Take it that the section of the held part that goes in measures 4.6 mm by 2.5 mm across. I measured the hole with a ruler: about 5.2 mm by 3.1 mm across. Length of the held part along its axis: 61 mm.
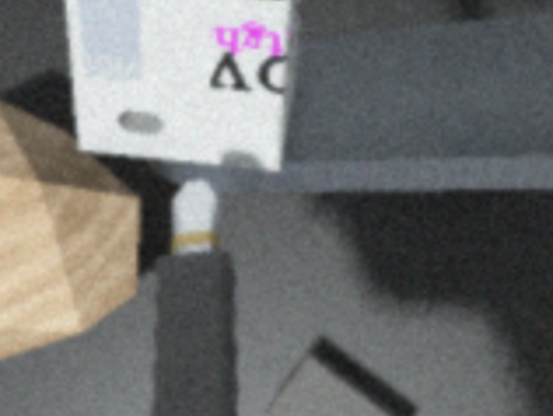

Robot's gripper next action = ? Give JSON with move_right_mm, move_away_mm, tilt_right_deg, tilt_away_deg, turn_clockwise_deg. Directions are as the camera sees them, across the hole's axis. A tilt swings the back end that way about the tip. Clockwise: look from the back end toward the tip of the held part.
{"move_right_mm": -7.4, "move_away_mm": 4.2, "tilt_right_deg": -9, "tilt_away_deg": 2, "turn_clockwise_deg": 10}

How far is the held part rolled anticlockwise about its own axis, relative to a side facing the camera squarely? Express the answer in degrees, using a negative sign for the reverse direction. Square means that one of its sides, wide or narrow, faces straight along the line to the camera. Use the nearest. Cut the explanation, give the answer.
+10

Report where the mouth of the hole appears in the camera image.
(140, 122)

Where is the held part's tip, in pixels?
(196, 185)

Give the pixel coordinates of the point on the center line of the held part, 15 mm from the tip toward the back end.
(196, 292)

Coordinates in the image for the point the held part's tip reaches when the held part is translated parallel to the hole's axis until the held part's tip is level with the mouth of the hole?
(213, 112)

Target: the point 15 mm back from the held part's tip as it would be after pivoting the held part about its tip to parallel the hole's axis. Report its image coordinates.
(170, 291)
